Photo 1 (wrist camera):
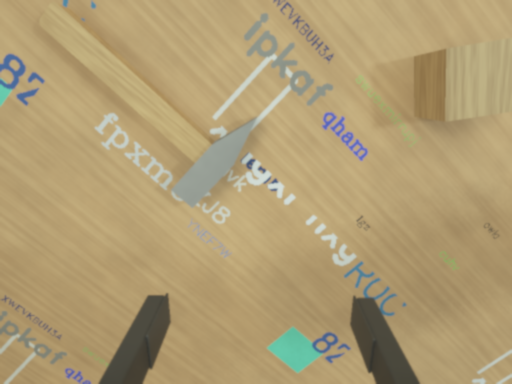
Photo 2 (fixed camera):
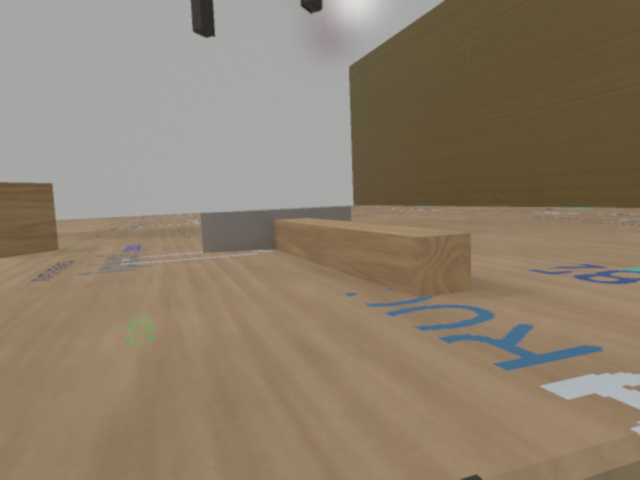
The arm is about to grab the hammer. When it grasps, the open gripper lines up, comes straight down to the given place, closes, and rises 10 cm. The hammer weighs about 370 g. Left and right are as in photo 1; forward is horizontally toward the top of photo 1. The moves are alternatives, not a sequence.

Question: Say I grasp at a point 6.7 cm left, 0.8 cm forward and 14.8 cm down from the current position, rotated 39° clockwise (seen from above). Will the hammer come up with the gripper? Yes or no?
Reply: Yes

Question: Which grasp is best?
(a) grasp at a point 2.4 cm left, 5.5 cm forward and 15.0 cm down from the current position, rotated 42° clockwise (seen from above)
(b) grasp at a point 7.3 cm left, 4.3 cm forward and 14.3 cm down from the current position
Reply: (a)

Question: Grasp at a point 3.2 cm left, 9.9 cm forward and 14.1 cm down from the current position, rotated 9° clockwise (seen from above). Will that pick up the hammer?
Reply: No.

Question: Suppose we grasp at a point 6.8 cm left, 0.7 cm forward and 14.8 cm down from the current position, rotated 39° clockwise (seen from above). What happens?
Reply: It's held firmly, and lifts cleanly.

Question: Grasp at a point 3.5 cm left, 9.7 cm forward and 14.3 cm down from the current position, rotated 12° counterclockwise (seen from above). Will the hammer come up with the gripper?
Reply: No.

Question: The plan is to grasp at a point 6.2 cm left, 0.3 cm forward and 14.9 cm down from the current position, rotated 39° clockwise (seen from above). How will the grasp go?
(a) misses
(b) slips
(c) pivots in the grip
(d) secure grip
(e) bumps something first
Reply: d
